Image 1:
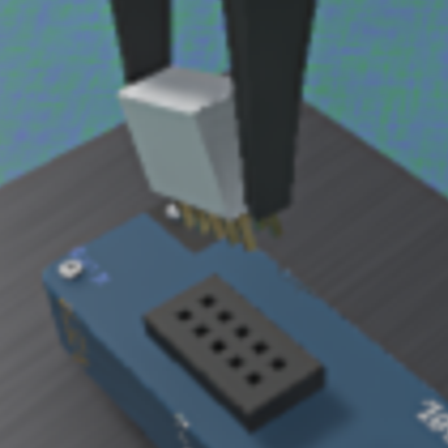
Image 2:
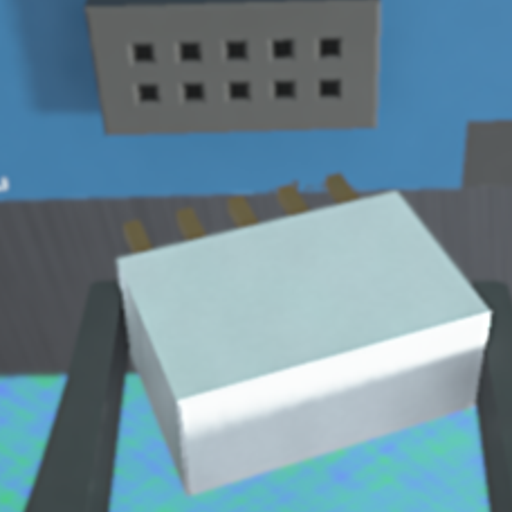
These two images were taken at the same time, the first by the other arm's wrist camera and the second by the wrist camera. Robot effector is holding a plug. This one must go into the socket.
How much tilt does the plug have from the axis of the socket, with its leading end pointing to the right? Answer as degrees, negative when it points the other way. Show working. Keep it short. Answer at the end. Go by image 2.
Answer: Leading end at [236, 224]
20 mm back along its center line: [314, 362]
If it were straight, that would be at [229, 374]
The difference has a component of 84.8 px to the right
At about 11.97 px/mm, that's 84.8 / 11.97 = 7.1 mm
Its tail end leans asin(7.1 / 20) = 21° that way, so its leading end points to the left
Final answer: -21
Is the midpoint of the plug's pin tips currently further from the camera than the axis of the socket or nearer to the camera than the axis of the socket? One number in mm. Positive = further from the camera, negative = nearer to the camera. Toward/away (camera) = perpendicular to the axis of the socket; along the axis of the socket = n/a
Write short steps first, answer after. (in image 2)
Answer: Image 2: leading end at [236, 224], socket at [236, 72]
Image 1: leading end at [232, 230], socket at [230, 338]
Let g be the gap along the axis, d the offset away from image 2's camera, and s the offset to the right in image 2
s ≈ 0.7 mm
In image 2 it looks 14.4 mm out along the axis: 0.51 g + 0.86 d = 14.4
In image 1 it looks 3.1 mm across the axis (right is positive): 0.91 d - 0.41 s = 3.1
Solving: g = 22.0 mm, d = 3.7 mm
Final answer: +3.7
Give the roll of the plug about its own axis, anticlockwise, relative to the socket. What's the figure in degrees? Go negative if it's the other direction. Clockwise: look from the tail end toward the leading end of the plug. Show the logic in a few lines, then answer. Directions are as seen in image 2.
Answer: Across its leading end, its midline runs from [126, 250] to [339, 199]
Matched to the socket, that would run from [126, 253] to [339, 197]
So it's rolled about 1° clockwise
Final answer: -1
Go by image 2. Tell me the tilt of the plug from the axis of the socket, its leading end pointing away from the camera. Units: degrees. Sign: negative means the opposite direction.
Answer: +2
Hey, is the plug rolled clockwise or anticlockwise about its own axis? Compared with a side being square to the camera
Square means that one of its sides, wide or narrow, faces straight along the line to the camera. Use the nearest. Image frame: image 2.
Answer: Clockwise
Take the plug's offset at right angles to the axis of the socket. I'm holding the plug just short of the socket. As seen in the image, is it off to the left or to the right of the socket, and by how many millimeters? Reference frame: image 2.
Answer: To the right, 0.7 mm
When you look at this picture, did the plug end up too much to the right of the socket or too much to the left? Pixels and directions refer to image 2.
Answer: right
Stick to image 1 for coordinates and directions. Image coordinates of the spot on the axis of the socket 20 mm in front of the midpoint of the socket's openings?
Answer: [216, 251]
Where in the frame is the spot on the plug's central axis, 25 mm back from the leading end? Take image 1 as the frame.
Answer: [183, 88]
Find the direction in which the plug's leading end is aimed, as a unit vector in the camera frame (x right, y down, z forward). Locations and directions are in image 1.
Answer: [0.29, 0.87, 0.40]
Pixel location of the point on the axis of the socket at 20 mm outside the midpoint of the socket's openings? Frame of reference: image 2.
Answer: [231, 180]
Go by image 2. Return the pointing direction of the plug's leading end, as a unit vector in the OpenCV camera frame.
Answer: [-0.37, -0.60, 0.71]
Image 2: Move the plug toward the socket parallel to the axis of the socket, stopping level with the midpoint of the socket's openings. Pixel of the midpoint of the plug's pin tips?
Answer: [241, 101]
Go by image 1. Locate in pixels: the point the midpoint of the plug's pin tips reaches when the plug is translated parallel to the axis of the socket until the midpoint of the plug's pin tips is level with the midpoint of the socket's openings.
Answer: [246, 327]
